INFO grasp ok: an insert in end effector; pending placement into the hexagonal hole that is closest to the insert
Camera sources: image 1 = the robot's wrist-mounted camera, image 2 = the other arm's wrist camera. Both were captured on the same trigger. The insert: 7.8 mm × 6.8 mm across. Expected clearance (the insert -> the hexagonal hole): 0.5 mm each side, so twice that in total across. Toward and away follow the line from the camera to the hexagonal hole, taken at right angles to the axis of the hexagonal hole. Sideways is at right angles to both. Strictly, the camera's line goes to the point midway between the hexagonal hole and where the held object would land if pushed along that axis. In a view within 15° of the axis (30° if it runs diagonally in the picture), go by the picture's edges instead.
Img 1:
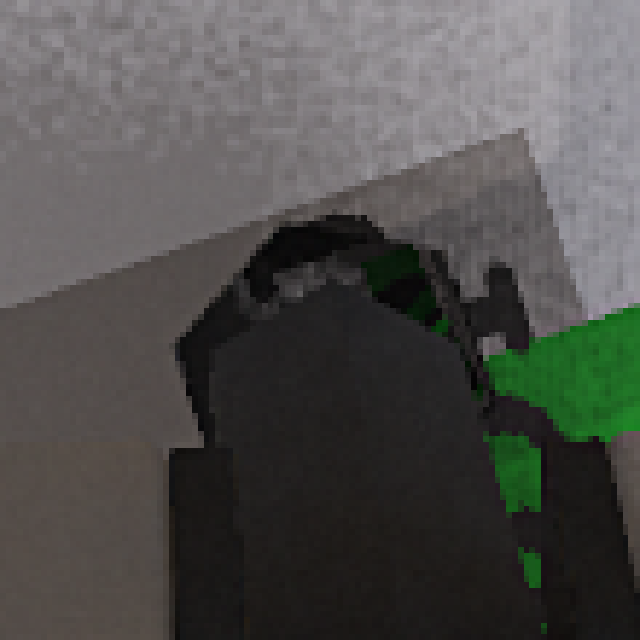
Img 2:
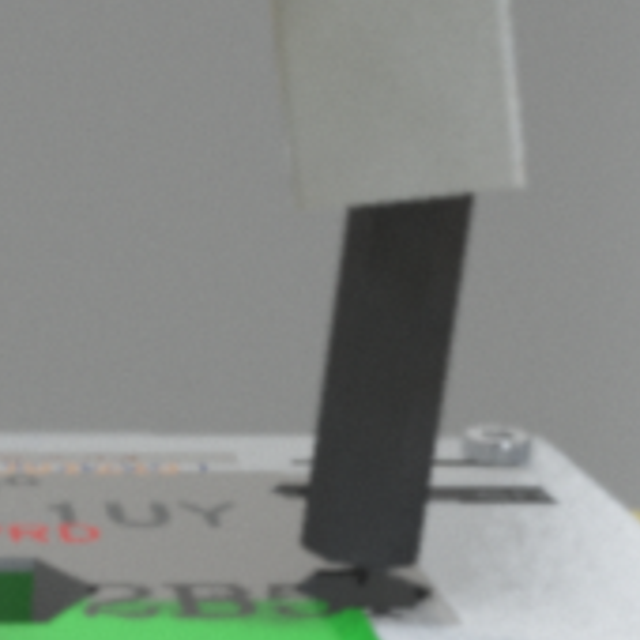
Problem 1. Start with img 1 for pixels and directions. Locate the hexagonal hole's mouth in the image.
(335, 375)
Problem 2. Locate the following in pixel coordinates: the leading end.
(337, 417)
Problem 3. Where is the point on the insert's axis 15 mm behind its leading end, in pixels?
(369, 590)
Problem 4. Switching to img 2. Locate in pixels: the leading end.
(358, 558)
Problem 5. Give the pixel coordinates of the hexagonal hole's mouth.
(363, 588)
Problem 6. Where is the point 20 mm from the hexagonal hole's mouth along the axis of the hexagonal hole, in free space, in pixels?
(383, 283)
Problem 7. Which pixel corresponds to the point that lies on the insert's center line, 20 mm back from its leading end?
(403, 251)
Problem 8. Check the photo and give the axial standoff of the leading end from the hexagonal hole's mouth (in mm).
1.9 mm
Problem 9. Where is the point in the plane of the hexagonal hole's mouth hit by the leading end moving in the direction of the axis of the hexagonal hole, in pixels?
(356, 586)
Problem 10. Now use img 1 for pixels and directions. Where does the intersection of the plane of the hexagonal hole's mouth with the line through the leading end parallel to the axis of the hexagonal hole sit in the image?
(326, 393)
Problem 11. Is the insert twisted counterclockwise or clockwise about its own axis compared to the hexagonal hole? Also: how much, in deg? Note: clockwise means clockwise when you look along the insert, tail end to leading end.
Clockwise, 16°
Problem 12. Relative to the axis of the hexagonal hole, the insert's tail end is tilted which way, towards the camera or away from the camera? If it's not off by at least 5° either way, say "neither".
Towards
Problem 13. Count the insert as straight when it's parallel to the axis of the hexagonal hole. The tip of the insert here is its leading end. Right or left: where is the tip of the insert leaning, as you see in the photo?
right
